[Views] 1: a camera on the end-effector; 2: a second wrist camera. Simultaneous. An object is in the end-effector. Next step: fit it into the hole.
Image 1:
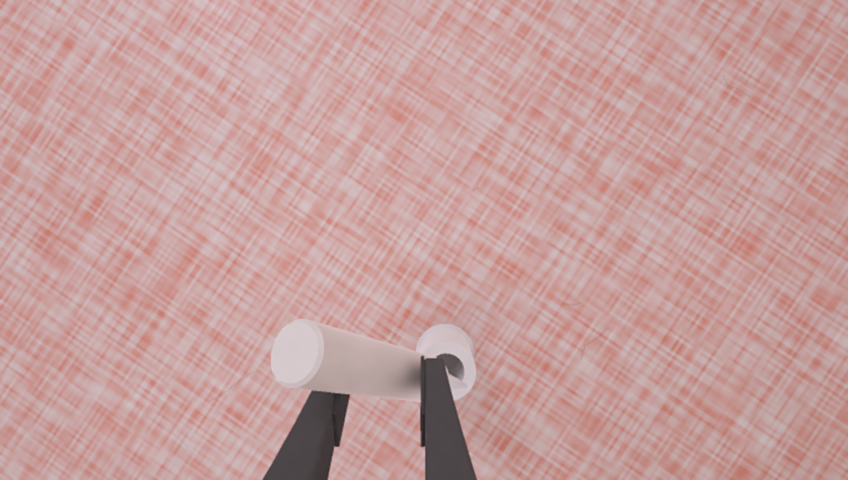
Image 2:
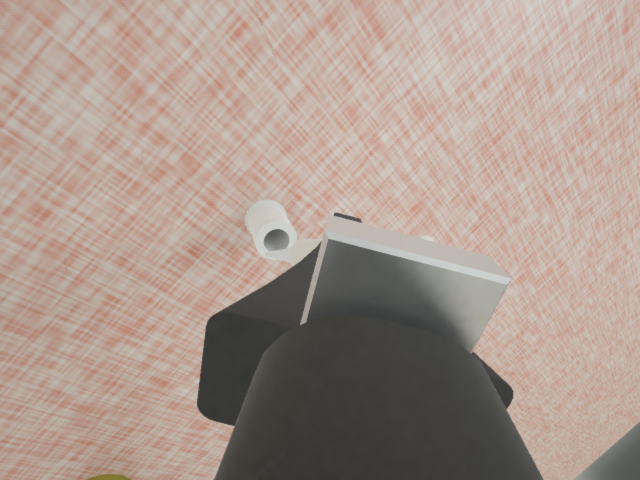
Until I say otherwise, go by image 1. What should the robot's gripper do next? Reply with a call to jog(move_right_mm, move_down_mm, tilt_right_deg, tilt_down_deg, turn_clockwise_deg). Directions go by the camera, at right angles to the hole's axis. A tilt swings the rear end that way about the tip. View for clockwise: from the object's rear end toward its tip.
jog(-8.3, -5.6, 25, 18, 0)
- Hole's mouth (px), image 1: (446, 371)
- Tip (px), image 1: (465, 386)
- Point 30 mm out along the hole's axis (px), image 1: (447, 391)
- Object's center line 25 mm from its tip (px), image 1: (441, 381)
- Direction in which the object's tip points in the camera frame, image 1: [0.45, 0.33, 0.83]
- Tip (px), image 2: (266, 254)
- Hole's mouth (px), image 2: (276, 241)
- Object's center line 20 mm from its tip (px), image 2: (284, 254)
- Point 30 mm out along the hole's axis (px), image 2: (287, 263)
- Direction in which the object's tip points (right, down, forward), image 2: [-0.66, 0.02, 0.75]
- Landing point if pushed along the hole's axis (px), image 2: (265, 252)
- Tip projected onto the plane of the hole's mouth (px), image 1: (464, 384)
